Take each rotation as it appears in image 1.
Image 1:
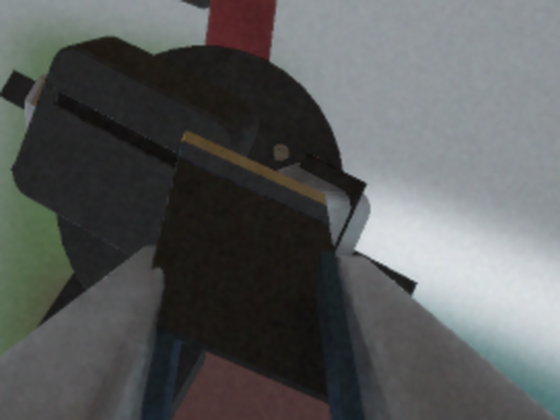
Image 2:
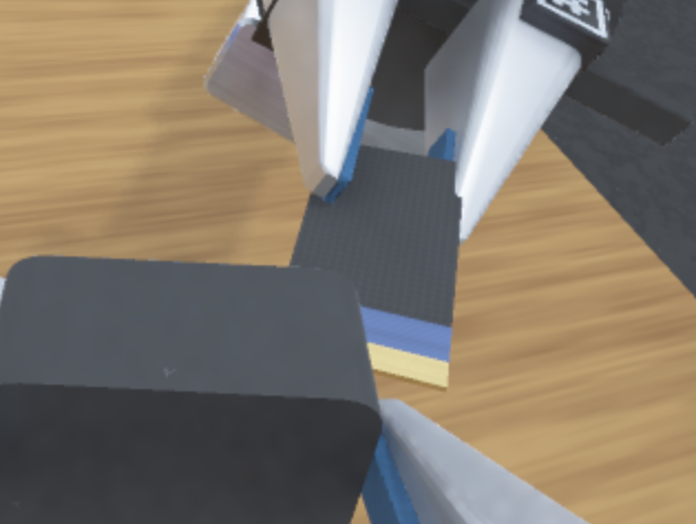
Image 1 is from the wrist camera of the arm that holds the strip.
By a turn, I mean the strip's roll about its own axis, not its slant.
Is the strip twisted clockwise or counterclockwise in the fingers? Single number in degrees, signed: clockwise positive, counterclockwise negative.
23

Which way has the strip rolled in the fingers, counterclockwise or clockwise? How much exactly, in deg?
clockwise, 23°
